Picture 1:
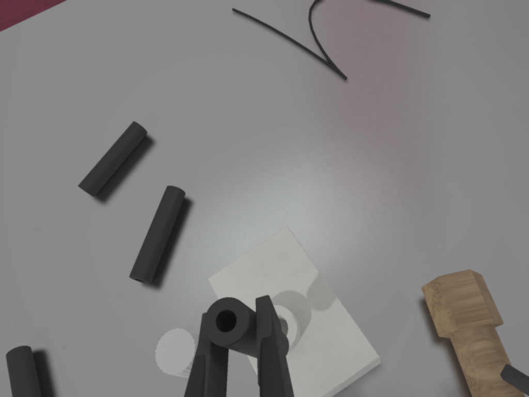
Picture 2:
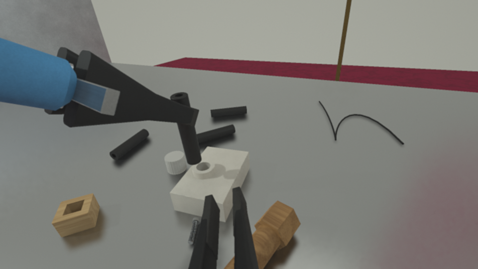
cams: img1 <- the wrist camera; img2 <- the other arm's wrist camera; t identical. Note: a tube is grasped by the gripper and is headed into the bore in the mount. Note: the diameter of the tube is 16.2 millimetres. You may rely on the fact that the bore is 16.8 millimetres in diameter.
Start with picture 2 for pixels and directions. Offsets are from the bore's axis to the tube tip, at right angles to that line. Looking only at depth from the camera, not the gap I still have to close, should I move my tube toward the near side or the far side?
Toward the far side.
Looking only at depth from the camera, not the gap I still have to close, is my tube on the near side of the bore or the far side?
It's on the near side.
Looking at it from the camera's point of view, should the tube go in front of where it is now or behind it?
behind
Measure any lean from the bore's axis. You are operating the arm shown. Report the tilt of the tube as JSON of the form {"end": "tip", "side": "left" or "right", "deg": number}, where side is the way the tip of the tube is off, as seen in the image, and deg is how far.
{"end": "tip", "side": "right", "deg": 2}
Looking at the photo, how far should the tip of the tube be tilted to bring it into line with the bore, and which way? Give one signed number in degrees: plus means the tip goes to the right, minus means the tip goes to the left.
-2°
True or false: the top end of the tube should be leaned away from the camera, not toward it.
True
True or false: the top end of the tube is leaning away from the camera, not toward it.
False
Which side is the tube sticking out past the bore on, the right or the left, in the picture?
left
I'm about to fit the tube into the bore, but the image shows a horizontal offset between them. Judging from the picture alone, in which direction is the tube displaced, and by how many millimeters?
Left, 9 mm.
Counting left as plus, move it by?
-9 mm
